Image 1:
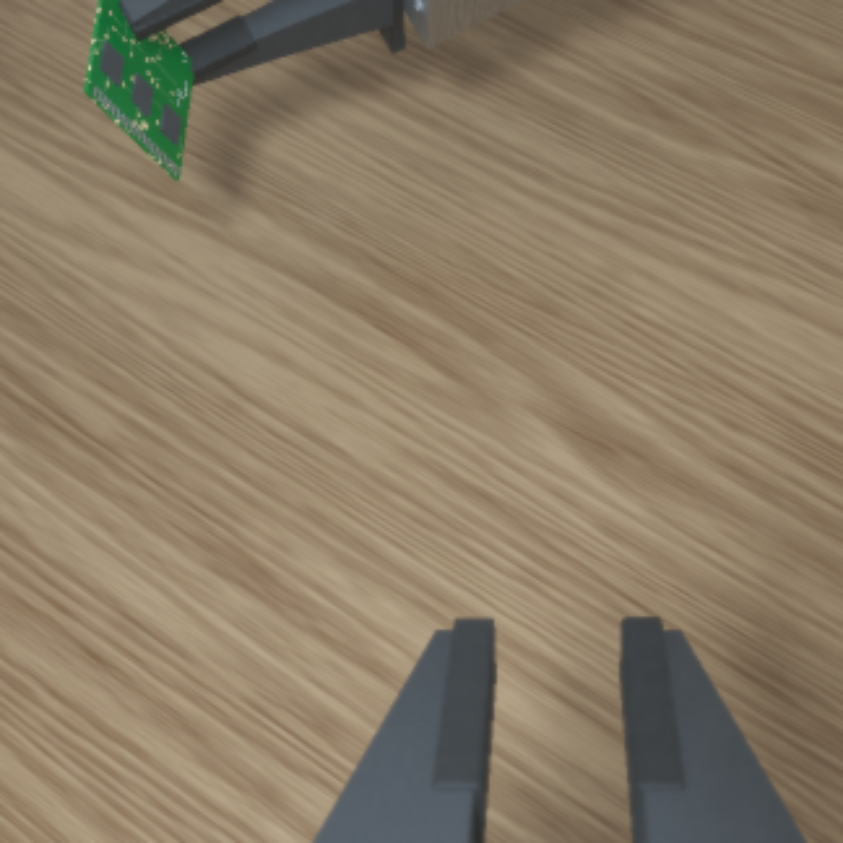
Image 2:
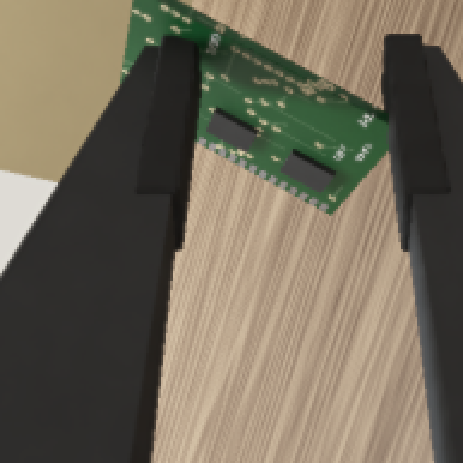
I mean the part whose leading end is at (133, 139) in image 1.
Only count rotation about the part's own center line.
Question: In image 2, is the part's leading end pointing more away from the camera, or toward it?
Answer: Away

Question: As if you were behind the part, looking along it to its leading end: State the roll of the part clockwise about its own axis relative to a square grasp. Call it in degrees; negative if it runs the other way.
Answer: 26

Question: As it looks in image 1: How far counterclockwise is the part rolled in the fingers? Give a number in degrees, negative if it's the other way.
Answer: 26

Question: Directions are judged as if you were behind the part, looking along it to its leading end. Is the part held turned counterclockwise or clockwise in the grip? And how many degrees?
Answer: Clockwise, 26°
